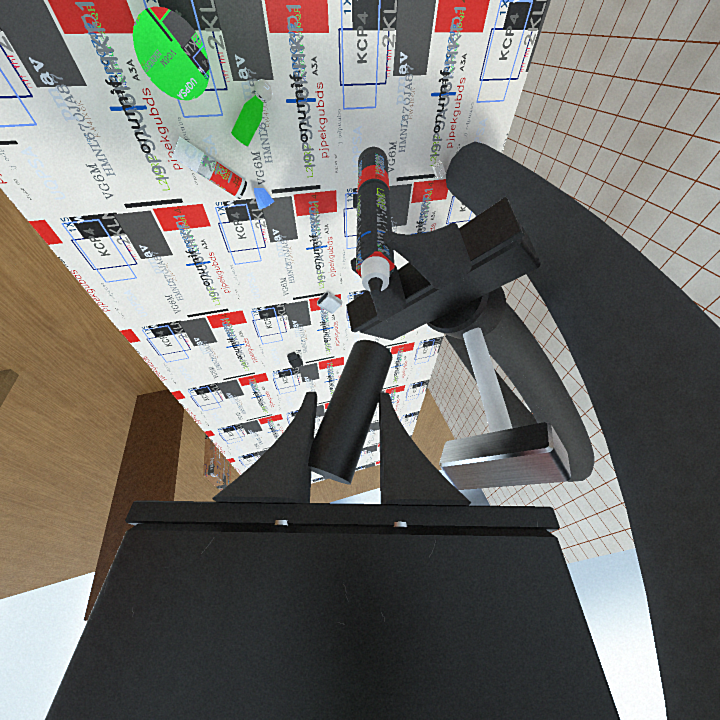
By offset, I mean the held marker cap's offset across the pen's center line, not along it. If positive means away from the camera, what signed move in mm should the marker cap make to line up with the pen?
-2.6 mm
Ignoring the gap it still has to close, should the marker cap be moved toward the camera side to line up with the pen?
Yes
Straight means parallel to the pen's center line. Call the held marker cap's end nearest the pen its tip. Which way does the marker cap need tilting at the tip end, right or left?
Left
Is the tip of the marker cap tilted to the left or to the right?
The tip is tilted to the right.
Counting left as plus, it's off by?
1.9 mm
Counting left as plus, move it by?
-1.9 mm
